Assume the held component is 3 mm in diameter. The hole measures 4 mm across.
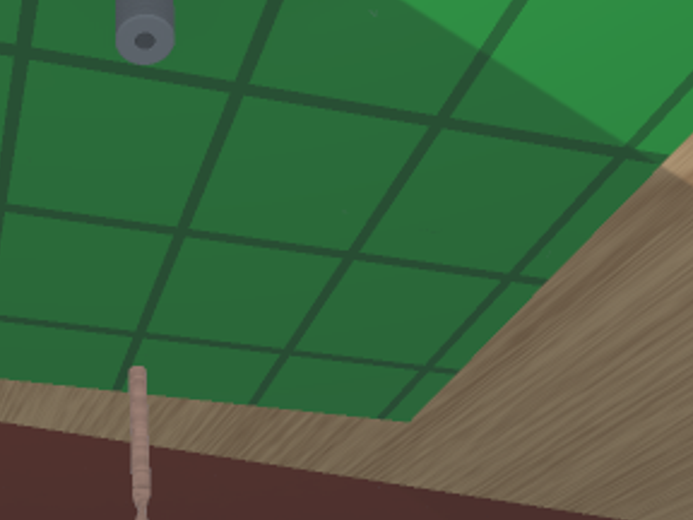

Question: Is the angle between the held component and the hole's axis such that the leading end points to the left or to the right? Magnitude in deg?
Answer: left, 1°
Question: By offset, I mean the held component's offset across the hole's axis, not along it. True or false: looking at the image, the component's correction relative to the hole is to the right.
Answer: True
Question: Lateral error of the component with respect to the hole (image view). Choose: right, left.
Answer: Left
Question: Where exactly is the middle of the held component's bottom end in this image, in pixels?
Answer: (137, 369)
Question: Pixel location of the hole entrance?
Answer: (145, 41)
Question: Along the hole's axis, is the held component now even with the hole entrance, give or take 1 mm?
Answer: no
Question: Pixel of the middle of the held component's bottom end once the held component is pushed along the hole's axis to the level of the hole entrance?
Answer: (132, 41)
